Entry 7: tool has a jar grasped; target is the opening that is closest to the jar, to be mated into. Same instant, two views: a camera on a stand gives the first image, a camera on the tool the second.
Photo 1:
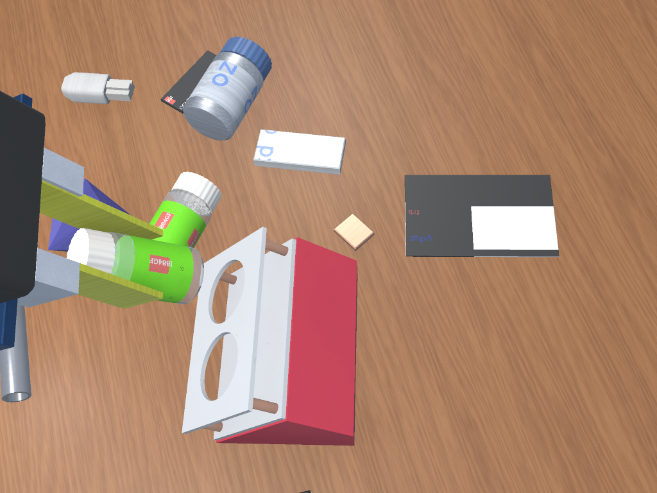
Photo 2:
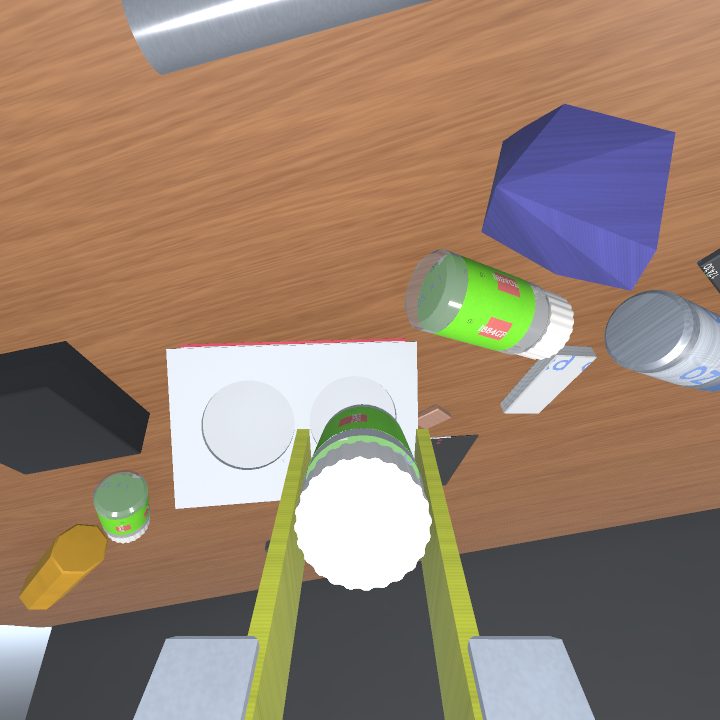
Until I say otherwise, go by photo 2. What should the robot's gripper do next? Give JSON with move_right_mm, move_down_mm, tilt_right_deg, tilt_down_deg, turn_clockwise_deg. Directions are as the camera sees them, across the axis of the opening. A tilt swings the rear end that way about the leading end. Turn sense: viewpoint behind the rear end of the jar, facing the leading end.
{"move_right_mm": -0.1, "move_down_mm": -3.8, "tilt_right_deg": 8, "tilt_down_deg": 0, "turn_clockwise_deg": 0}
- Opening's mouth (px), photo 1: (226, 291)
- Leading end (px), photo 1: (191, 276)
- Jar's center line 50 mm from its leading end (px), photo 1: (94, 260)
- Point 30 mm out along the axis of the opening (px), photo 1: (174, 274)
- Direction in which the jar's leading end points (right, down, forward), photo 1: [0.78, 0.17, 0.61]
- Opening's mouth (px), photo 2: (353, 419)
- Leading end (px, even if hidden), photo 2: (362, 444)
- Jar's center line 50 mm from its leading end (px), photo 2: (362, 506)
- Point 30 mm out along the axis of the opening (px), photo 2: (365, 439)
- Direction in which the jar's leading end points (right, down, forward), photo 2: [0.01, -0.06, 1.00]
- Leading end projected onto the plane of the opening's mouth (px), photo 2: (354, 429)
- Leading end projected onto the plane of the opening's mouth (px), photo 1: (230, 289)
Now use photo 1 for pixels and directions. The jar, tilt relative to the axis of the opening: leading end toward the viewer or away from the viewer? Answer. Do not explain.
Away
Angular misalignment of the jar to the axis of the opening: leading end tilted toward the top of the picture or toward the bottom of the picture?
Up
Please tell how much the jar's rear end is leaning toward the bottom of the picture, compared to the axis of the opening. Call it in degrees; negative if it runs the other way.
8
